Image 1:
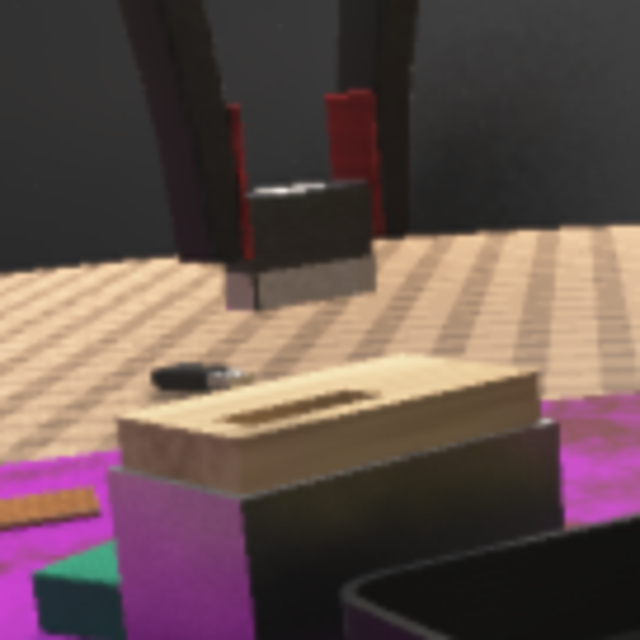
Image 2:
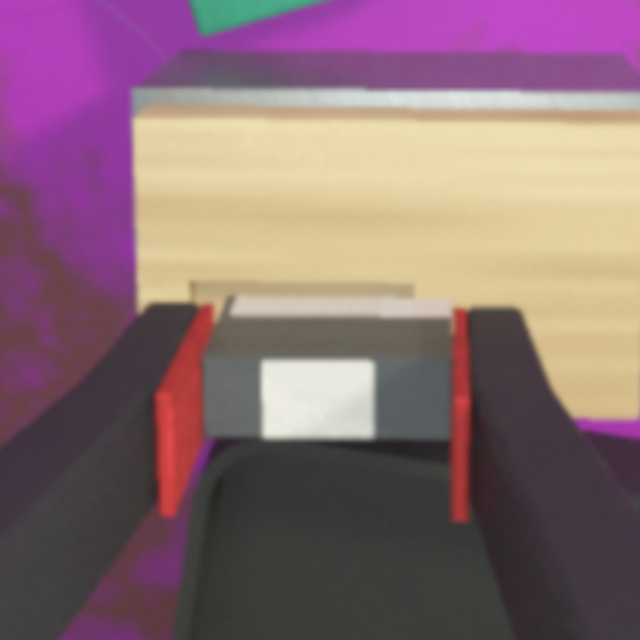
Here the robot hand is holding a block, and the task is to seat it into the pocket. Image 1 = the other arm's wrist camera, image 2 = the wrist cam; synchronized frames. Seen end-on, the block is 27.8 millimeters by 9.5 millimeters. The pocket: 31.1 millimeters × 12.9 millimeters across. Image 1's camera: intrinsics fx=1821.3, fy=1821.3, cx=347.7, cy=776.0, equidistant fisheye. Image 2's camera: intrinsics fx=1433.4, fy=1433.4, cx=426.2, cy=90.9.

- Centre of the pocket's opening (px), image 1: (301, 407)
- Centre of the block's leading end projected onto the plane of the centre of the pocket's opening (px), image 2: (349, 287)
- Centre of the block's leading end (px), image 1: (302, 301)
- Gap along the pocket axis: 18.5 mm
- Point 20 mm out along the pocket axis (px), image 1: (290, 299)
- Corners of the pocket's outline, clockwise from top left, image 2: (188, 280), (414, 282), (413, 371), (190, 369)
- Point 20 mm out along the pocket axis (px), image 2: (285, 379)
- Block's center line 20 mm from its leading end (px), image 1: (294, 195)
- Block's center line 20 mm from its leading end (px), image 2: (327, 395)
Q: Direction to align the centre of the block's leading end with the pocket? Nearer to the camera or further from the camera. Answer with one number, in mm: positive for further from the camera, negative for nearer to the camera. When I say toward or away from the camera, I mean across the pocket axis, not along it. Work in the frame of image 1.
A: -8.4
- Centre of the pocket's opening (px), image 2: (301, 326)
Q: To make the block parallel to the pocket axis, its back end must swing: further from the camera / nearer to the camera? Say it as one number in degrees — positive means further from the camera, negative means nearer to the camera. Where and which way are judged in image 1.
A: 0
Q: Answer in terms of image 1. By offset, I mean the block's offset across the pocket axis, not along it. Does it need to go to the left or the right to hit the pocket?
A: left
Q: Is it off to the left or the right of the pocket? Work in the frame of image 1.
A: right
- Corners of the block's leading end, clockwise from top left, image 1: (226, 310), (347, 290), (377, 292), (255, 313)
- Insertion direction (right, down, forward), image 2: [0.02, -0.17, 0.99]
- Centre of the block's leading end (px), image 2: (339, 332)
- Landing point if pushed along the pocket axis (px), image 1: (312, 397)
